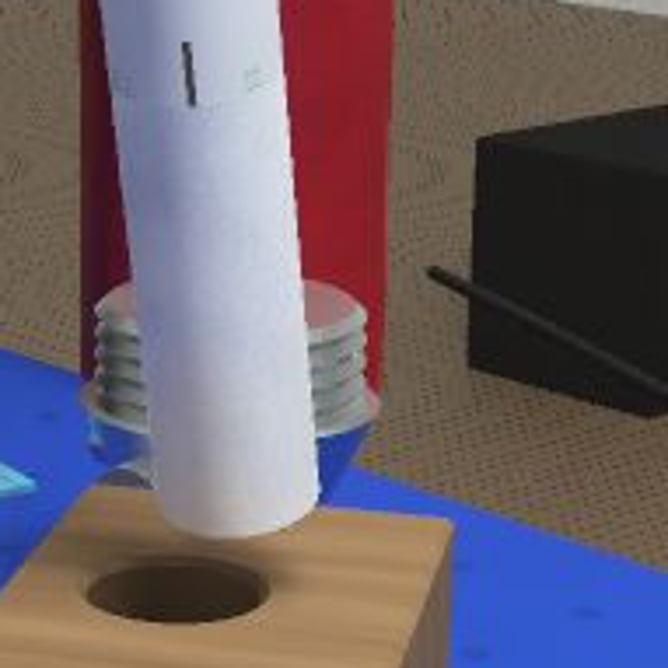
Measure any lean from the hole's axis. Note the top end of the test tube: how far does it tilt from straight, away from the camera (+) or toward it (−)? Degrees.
-11°
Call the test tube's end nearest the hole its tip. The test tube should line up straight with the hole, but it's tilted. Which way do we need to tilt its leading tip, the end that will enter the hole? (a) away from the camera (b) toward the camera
b
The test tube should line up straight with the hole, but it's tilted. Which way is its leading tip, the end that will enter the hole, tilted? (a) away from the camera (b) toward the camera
a
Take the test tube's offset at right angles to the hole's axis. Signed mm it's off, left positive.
-8.8 mm
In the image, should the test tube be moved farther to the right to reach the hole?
No
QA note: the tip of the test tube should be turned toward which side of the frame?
Left
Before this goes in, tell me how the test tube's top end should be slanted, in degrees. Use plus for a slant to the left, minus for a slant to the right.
-6°
